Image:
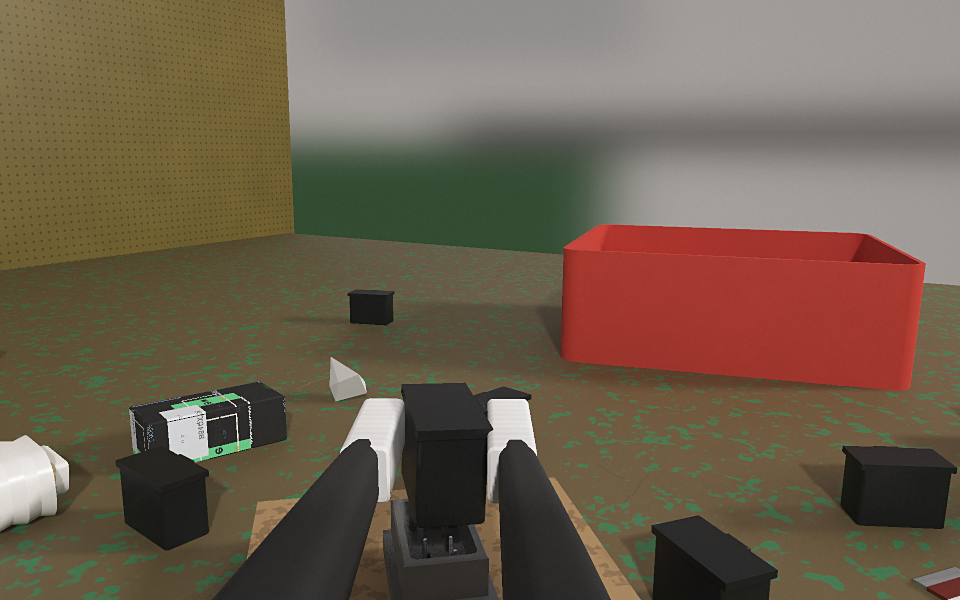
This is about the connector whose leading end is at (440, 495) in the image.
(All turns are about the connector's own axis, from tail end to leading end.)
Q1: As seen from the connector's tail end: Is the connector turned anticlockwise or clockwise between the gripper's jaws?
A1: anticlockwise
